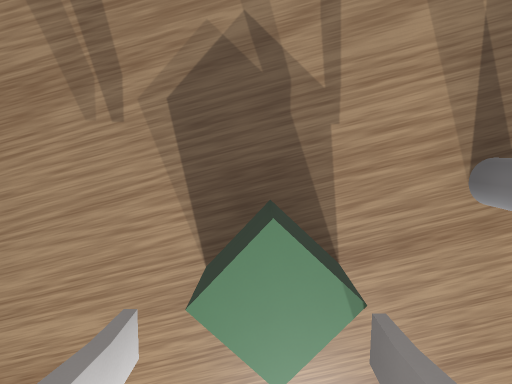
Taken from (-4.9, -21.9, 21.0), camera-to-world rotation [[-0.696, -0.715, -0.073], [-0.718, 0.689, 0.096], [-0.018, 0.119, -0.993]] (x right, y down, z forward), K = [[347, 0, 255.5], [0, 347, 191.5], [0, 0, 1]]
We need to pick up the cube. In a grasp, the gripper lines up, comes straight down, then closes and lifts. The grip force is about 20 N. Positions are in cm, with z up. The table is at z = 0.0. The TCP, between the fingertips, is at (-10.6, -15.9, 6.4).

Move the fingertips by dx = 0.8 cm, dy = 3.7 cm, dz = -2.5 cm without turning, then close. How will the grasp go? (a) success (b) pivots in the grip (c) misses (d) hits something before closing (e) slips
d

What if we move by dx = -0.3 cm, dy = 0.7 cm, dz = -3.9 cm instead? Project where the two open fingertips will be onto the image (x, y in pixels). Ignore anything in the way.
(159, 309) and (344, 312)

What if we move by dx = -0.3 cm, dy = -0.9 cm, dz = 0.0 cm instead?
(156, 326) and (390, 330)

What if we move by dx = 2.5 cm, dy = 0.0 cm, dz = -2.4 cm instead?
(119, 276) and (322, 279)

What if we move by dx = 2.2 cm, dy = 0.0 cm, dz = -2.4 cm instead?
(123, 280) and (327, 284)

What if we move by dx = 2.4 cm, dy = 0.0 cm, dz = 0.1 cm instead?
(96, 297) and (333, 302)

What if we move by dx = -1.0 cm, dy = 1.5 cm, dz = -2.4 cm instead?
(148, 340) and (347, 344)
